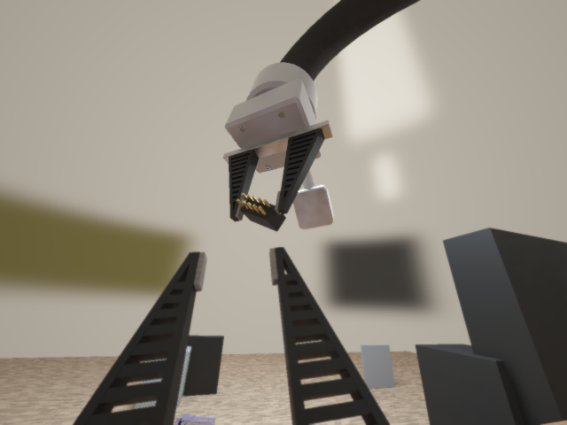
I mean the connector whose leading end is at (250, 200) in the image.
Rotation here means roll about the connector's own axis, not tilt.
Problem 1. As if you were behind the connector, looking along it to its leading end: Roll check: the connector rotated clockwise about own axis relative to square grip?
No
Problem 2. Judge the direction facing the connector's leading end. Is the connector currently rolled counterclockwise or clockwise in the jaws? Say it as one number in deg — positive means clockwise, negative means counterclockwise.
27
